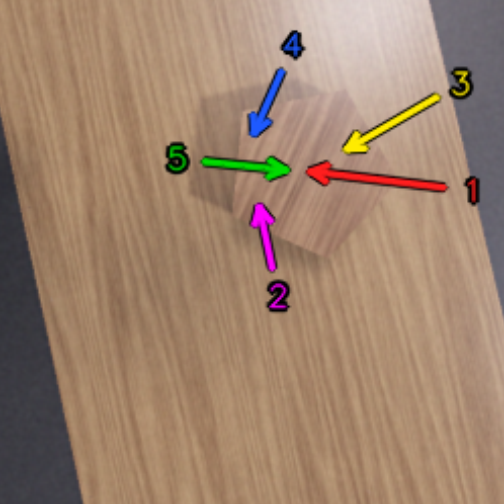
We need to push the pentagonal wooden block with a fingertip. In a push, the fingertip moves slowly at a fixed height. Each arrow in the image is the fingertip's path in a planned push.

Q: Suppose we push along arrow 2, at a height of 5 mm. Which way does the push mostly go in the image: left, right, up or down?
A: up

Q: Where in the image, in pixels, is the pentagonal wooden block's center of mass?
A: [308, 171]

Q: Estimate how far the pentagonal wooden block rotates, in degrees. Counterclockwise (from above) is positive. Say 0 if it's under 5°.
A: -26
